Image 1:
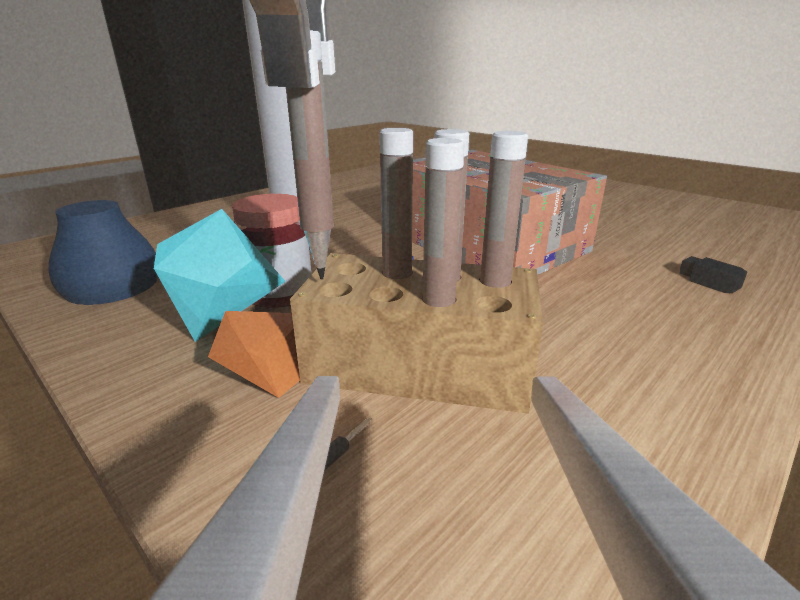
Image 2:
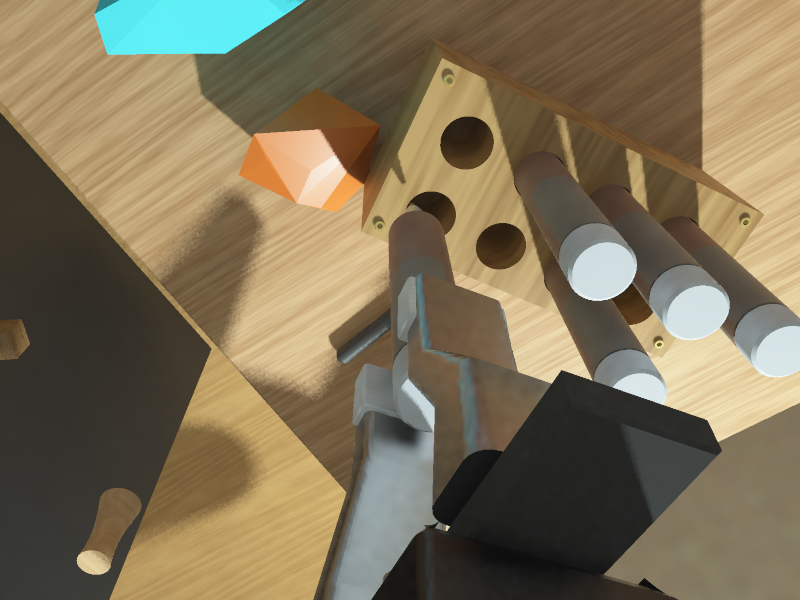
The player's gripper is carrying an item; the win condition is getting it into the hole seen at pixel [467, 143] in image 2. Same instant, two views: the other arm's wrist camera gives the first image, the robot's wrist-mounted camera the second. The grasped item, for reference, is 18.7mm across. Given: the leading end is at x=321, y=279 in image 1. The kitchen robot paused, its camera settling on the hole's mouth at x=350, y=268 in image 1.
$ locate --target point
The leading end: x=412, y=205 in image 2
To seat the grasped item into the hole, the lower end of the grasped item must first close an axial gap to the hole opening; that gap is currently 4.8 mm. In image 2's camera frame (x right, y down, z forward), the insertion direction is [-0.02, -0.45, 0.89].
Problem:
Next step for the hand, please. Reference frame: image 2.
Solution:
Move the item 25.1 mm right and 15.7 mm towards the camera. Then push it straight in.
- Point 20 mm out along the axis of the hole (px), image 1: x=349, y=239
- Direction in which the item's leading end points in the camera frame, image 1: [0.00, 0.89, 0.47]
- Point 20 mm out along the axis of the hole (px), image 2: x=473, y=158
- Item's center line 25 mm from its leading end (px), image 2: x=415, y=228
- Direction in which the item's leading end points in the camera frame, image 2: [-0.02, -0.45, 0.89]
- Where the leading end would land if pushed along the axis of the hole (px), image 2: x=411, y=200
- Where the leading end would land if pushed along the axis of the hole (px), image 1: x=322, y=286
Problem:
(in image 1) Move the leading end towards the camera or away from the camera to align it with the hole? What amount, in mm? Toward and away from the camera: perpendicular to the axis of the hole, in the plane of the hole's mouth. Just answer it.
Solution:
23.4 mm away
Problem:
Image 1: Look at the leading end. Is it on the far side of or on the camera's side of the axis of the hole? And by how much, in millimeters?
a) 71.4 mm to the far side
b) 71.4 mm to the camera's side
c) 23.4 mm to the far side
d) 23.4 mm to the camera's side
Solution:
d
